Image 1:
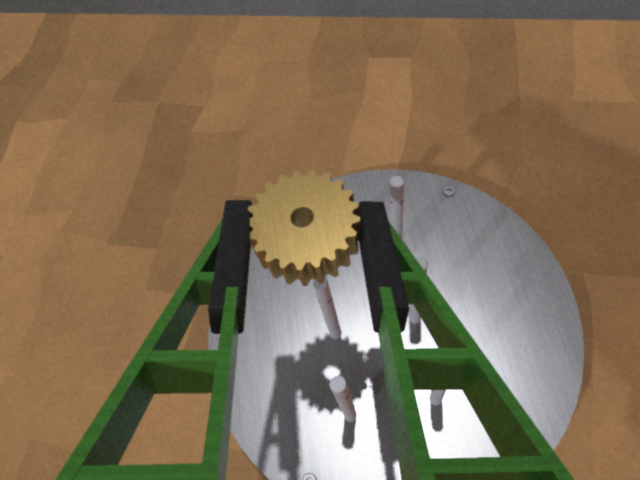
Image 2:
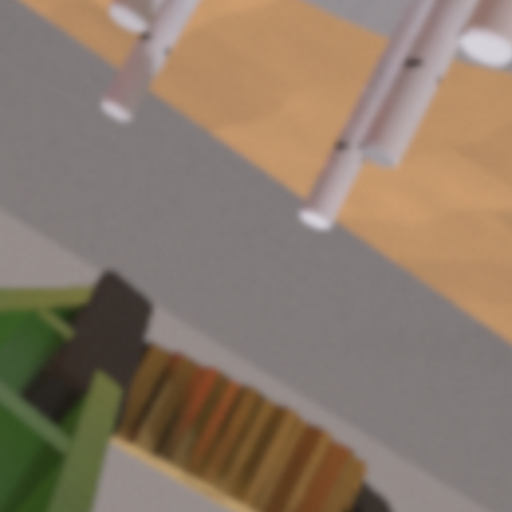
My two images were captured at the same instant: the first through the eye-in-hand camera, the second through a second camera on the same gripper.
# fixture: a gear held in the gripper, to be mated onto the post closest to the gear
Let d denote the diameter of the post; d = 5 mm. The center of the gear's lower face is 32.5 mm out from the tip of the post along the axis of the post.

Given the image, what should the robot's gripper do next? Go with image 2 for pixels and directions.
It's lined up and straight, so guide it straight on.
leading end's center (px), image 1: (307, 236)
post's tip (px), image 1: (320, 283)
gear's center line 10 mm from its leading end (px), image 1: (302, 217)
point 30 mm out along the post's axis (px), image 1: (307, 240)
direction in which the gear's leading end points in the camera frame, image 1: [0.11, 0.47, 0.88]
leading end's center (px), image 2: (245, 405)
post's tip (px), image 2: (377, 157)
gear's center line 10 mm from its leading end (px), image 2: (202, 487)
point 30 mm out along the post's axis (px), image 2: (259, 387)
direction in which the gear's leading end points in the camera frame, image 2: [0.47, -0.85, 0.21]
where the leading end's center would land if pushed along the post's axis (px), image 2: (374, 155)
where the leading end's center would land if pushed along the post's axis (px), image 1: (321, 283)
